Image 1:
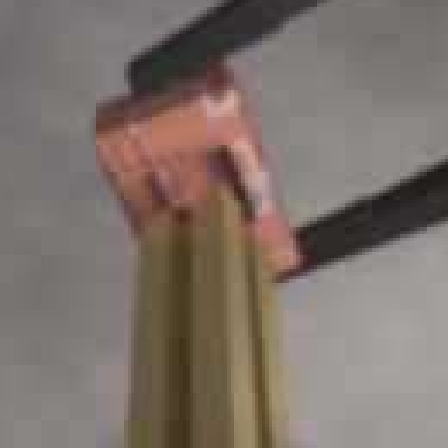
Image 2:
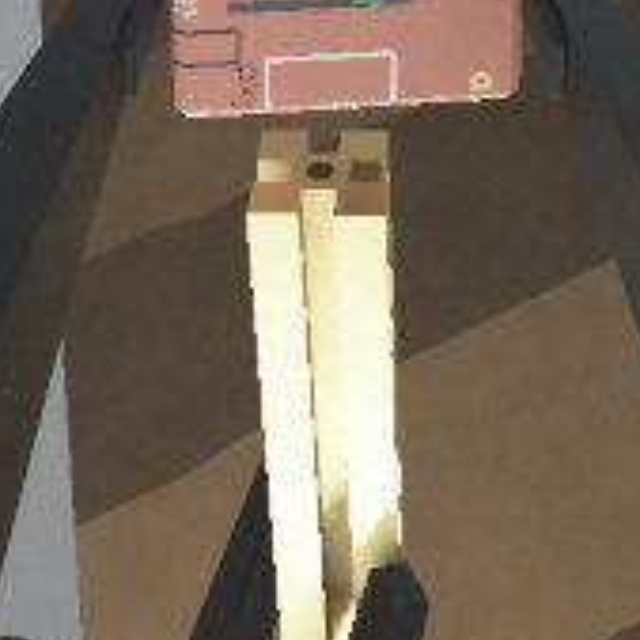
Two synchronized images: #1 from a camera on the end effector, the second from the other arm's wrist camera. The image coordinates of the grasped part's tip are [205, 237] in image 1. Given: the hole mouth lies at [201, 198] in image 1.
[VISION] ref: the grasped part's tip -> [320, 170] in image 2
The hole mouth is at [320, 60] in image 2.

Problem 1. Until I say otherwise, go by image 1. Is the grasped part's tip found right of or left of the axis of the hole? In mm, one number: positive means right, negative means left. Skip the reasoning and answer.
0
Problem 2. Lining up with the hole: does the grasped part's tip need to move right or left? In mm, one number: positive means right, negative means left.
0
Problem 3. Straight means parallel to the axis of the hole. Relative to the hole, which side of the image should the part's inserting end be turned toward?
Left
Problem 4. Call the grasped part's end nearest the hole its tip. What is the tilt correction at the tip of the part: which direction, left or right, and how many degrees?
Left, 4°
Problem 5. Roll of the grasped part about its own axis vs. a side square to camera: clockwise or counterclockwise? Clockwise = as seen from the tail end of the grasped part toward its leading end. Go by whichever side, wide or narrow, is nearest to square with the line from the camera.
counterclockwise
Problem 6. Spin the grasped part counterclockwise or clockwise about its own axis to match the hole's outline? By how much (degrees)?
clockwise, 11°
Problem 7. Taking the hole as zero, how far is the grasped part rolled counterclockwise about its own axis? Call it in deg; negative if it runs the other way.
11
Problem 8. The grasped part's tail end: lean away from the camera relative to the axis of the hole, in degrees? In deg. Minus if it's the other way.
4
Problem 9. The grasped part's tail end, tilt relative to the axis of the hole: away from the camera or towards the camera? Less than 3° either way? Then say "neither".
away
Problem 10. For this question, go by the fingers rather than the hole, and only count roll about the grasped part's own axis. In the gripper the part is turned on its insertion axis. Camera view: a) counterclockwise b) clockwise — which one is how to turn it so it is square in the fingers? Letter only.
b
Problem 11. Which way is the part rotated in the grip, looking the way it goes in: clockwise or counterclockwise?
counterclockwise
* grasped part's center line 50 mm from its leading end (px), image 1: [209, 391]
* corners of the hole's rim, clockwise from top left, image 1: [141, 175], [228, 143], [259, 221], [175, 251]
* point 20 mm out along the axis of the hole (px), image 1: [207, 240]
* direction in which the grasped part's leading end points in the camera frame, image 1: [-0.01, -0.59, 0.81]
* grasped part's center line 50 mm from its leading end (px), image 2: [335, 427]
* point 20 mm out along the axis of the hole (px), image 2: [320, 181]
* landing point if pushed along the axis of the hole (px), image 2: [320, 60]
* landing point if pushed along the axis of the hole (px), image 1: [200, 199]
